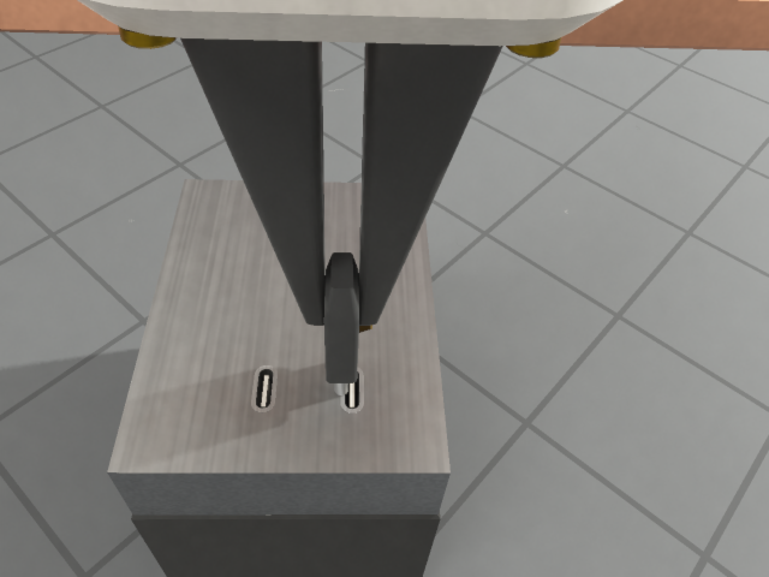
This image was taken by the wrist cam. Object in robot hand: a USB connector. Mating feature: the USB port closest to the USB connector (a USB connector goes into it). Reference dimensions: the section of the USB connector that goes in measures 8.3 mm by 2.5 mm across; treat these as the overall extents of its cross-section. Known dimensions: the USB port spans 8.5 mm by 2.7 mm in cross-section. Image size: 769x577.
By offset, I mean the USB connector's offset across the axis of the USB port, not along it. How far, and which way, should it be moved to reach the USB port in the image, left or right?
2.1 mm right
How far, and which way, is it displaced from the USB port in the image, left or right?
2.1 mm left
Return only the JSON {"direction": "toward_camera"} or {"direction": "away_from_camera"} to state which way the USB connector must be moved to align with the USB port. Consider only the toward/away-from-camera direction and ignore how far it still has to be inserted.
{"direction": "toward_camera"}
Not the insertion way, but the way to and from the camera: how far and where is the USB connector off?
2.5 mm too far from the camera
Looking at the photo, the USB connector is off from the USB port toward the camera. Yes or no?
No
